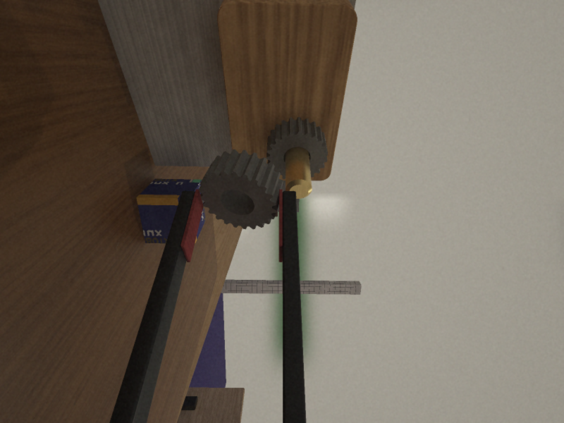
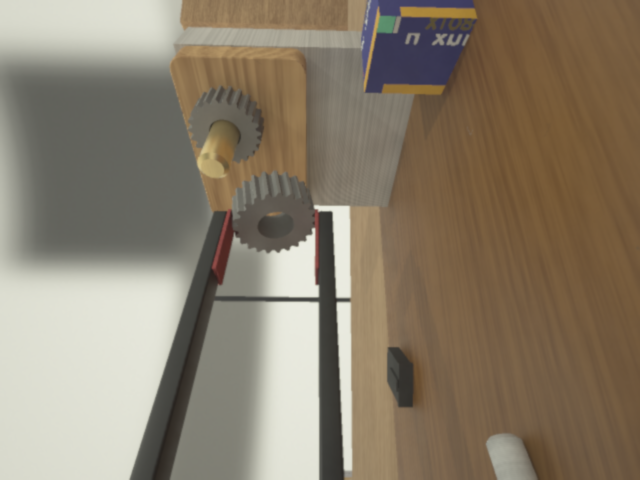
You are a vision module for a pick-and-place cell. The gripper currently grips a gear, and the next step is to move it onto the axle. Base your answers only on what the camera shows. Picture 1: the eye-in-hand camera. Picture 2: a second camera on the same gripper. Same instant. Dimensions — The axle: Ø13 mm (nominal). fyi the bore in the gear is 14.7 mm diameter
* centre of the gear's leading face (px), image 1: (246, 180)
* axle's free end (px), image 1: (298, 191)
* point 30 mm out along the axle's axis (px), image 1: (301, 240)
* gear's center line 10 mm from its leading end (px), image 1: (239, 196)
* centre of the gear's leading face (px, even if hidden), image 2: (272, 203)
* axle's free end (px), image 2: (212, 168)
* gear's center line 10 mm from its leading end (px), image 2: (275, 219)
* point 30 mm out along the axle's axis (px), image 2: (193, 220)
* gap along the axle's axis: 7 mm
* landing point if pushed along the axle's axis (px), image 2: (273, 192)
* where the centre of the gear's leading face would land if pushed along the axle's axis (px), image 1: (247, 171)
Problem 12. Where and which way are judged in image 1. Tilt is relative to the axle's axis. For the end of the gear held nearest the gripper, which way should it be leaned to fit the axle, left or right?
right
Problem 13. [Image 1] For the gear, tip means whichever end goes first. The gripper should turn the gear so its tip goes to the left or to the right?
So the tip goes to the left.
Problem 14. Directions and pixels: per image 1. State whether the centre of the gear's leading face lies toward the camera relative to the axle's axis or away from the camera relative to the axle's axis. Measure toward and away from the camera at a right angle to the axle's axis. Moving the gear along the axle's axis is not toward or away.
toward
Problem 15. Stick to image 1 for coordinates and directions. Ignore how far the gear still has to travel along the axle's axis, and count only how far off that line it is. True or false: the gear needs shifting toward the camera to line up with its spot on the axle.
False
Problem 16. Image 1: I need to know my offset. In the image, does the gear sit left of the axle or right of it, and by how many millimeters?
Left of it, 24 mm
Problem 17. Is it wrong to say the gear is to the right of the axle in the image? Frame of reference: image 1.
Yes
